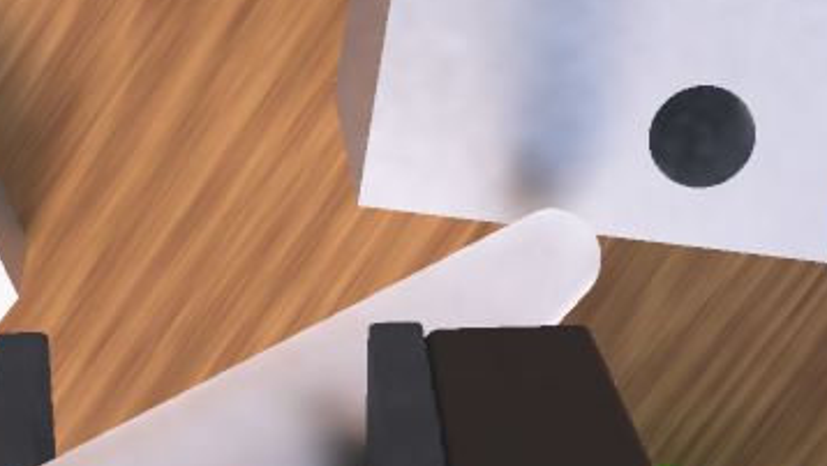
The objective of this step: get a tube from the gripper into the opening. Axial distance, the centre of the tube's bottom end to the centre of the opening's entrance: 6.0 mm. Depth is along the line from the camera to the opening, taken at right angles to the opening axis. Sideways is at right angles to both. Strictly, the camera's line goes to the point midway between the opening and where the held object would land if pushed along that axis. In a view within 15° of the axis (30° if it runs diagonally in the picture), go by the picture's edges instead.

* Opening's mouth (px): [702, 136]
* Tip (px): [553, 256]
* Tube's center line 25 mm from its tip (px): [515, 285]
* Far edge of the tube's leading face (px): [575, 299]
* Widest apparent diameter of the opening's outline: 109 px
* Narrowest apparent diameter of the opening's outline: 100 px
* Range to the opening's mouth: 17.7 cm
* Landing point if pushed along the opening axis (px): [540, 229]
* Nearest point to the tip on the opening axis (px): [720, 160]
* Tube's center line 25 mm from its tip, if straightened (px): [614, 392]
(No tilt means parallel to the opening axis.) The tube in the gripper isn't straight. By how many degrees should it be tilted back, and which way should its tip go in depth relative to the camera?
23°, tip toward the camera
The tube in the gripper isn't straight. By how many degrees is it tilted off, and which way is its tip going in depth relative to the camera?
23°, tip away from the camera
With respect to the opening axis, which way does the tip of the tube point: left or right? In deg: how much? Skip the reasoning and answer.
Right, 5 degrees
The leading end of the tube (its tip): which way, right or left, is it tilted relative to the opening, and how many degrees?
Right, 5°
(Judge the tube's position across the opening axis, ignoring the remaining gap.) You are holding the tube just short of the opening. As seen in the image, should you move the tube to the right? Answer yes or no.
Yes
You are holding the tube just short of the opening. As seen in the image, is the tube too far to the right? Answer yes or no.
No
